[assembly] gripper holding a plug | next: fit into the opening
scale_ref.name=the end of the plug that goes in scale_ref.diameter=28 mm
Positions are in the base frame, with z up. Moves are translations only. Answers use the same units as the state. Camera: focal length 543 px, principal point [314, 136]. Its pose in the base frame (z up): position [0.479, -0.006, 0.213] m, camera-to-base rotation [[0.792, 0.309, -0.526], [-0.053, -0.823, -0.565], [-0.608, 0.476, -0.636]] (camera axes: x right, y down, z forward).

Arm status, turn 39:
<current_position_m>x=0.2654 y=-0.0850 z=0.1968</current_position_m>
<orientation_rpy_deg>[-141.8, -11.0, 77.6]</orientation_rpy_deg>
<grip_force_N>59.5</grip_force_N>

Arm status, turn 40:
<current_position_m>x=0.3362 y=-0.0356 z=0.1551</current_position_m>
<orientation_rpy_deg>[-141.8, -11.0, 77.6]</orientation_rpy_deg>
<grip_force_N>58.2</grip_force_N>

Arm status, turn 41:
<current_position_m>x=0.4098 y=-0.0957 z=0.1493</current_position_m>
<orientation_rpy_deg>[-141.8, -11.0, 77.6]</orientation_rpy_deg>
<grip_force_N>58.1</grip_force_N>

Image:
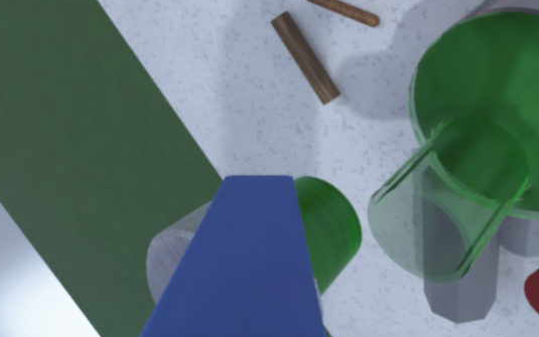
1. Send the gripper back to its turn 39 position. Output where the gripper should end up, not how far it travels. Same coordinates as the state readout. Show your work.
Now at x=0.4098 y=-0.0957 z=0.1493
Move by x=-0.1444 y=0.0107 z=0.0475
x: 0.4098 - 0.1444 = 0.2654
y: -0.0957 + 0.0107 = -0.0850
z: 0.1493 + 0.0475 = 0.1968
Final answer: x=0.2654 y=-0.0850 z=0.1968

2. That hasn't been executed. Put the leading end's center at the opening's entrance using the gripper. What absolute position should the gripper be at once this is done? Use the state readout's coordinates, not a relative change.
x=0.4277 y=-0.1073 z=0.1294

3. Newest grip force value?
58.1 N
